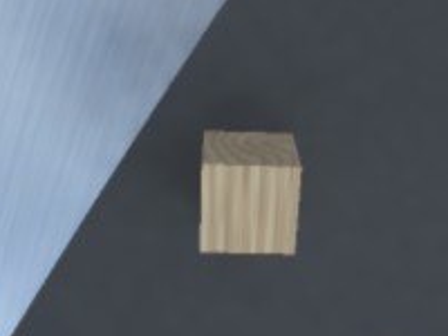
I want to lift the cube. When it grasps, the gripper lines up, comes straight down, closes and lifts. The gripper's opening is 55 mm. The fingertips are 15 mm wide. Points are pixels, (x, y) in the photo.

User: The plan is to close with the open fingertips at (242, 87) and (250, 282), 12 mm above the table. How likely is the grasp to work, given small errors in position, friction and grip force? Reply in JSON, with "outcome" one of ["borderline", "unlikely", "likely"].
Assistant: {"outcome": "likely"}
